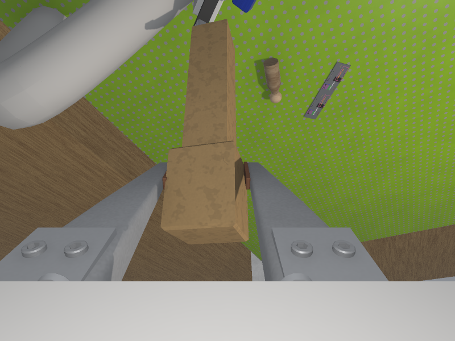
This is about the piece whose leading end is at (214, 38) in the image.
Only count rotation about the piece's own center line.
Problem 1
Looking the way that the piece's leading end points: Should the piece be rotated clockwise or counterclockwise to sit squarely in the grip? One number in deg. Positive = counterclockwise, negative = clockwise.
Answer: -13
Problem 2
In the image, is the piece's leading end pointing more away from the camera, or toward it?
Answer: away
